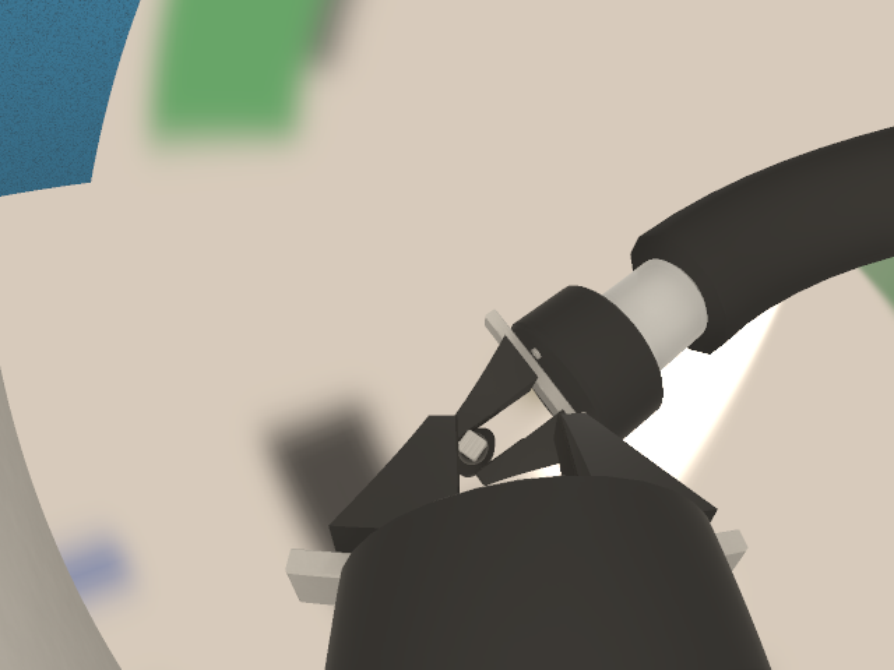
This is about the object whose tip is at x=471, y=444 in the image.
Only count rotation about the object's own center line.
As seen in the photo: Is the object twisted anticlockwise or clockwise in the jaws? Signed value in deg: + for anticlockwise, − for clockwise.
18.5
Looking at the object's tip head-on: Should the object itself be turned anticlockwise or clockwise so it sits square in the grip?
Clockwise
